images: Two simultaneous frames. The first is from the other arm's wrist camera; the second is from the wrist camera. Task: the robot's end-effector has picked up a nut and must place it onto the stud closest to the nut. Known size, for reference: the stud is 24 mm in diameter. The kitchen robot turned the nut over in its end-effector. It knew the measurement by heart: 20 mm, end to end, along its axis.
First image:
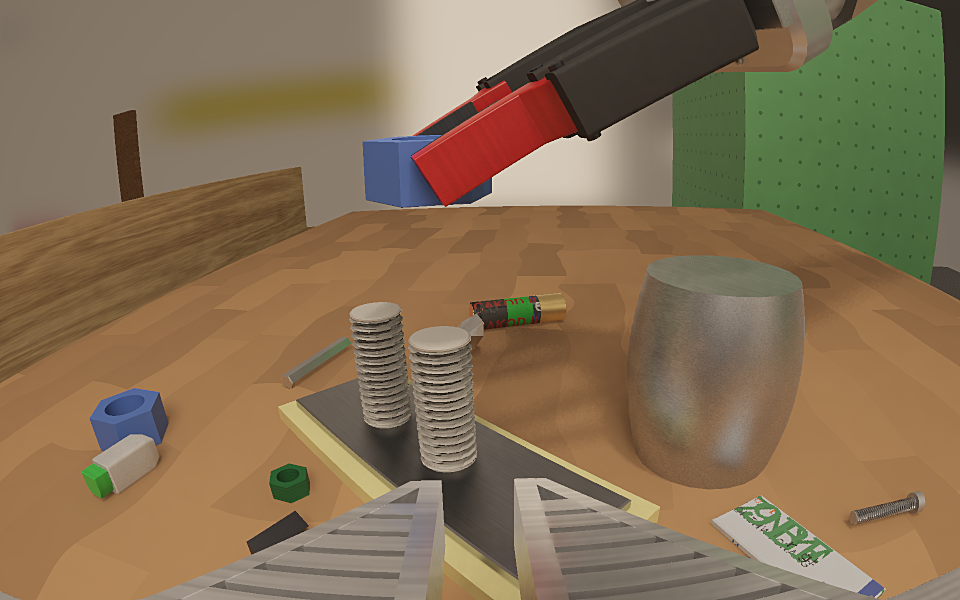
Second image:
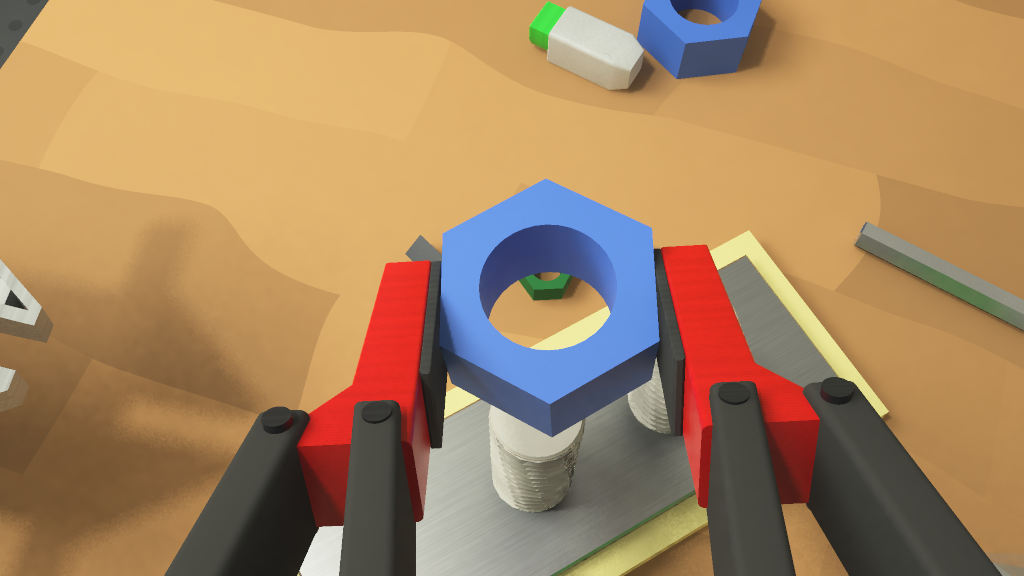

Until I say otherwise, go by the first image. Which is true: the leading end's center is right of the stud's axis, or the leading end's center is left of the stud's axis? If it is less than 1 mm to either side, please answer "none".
none
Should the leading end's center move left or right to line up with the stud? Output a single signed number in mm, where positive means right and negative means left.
0
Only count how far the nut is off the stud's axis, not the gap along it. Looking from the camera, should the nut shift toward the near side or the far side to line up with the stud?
Near side
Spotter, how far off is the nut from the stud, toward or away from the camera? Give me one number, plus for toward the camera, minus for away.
-1 mm
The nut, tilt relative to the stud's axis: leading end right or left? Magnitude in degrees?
left, 1.4°
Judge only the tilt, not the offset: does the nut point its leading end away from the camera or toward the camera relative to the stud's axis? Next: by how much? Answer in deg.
away, 3.4°
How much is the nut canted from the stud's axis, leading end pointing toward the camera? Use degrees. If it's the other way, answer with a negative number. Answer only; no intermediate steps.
-3.4
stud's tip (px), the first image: (439, 336)
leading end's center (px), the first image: (429, 196)
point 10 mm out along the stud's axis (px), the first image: (437, 310)
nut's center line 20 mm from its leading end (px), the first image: (428, 138)
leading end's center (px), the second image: (550, 328)
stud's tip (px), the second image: (537, 413)
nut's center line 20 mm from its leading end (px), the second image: (547, 286)
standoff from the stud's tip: 52 mm
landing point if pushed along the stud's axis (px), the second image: (541, 413)
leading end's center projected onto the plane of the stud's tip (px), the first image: (438, 335)
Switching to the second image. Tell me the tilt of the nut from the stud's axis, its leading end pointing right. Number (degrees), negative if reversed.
+3.4
